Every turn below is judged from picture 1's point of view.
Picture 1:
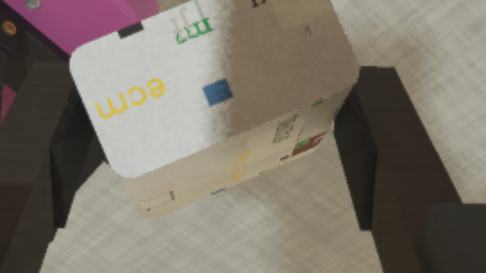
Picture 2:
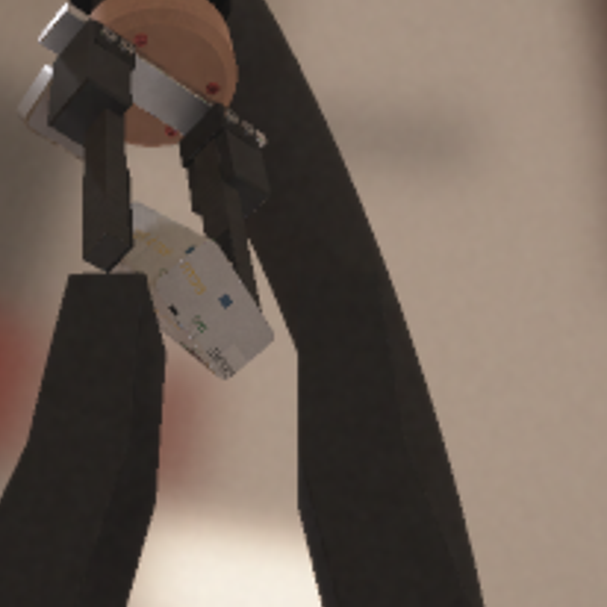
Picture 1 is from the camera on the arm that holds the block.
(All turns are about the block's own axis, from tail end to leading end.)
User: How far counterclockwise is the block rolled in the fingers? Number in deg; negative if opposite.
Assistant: 24

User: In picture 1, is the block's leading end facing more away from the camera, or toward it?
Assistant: away
